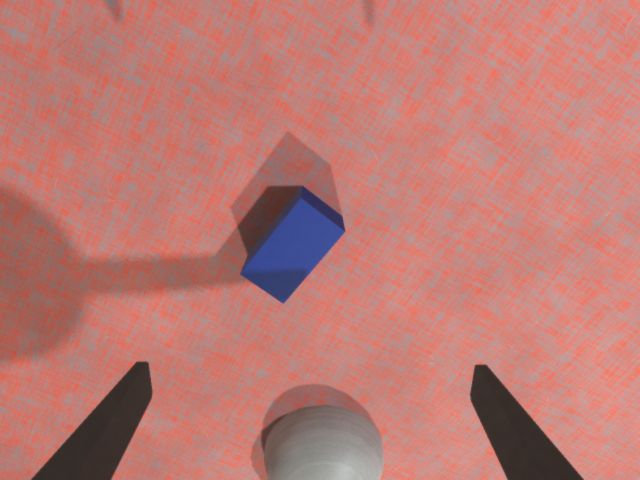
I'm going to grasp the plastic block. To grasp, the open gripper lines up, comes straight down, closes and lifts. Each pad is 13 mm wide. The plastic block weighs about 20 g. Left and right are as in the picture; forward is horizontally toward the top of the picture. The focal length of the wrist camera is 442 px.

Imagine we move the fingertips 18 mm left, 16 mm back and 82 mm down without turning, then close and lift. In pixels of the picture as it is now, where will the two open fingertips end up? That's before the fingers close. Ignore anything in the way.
(179, 294) and (373, 296)

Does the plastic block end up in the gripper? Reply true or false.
false
